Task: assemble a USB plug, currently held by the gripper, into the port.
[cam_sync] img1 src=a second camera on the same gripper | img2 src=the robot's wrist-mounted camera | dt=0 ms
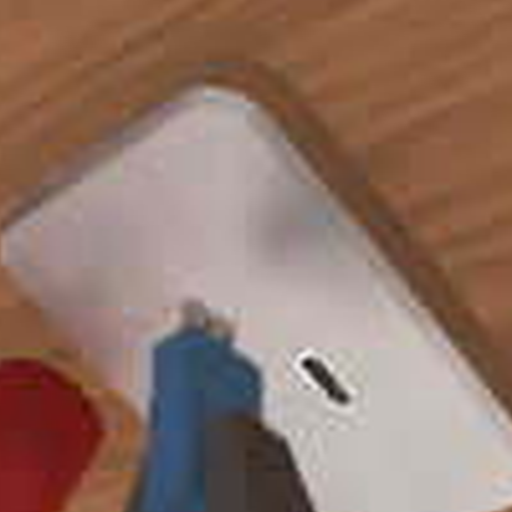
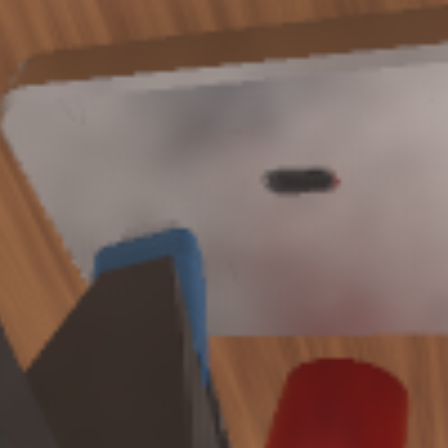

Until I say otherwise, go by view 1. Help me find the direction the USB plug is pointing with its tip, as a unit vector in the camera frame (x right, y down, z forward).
[0.01, -0.73, 0.69]
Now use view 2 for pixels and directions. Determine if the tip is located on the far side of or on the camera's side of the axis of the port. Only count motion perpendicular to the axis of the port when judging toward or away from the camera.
Far side
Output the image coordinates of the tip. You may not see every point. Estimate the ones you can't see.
(150, 232)
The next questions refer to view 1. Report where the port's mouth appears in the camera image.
(326, 381)
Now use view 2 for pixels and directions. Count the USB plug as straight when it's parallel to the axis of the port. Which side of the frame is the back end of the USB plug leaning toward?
Right
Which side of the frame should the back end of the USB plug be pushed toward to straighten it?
Left
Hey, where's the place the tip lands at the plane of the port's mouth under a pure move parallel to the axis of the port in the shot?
(167, 186)
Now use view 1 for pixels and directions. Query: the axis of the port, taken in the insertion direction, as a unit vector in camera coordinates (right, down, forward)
[0.42, -0.62, 0.67]
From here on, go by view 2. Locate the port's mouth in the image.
(300, 180)
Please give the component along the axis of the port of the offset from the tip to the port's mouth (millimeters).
8.6
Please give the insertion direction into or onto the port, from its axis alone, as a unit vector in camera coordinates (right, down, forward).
[0.25, -0.65, 0.72]
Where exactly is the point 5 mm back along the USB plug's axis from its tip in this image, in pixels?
(150, 251)
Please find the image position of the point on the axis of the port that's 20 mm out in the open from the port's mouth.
(271, 299)
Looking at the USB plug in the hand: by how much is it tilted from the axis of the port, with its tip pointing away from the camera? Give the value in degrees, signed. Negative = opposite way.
22
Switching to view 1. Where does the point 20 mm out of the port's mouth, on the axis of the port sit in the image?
(267, 490)
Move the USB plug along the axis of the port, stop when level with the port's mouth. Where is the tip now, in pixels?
(236, 273)
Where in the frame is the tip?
(208, 316)
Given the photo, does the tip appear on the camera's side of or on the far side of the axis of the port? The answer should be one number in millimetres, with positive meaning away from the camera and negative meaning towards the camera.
-8.7
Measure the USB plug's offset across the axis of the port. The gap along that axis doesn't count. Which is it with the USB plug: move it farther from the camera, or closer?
Move it farther from the camera, 8.7 mm.
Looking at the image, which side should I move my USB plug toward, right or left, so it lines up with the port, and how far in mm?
Right, 16.9 mm
